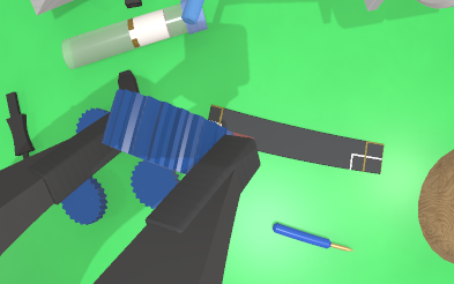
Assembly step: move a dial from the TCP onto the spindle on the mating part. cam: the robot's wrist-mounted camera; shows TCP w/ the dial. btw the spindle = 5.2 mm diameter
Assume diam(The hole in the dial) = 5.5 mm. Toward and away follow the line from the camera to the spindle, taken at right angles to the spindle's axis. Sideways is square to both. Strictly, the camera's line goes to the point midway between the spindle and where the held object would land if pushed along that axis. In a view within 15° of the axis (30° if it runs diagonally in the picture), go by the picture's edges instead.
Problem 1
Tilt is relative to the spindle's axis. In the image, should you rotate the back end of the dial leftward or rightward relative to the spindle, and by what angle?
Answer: Rightward, 3°
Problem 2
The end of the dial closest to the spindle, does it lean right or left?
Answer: It leans right.
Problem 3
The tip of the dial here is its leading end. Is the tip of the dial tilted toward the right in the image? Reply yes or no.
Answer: yes
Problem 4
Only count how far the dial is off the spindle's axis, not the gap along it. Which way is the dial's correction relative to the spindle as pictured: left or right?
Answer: Left
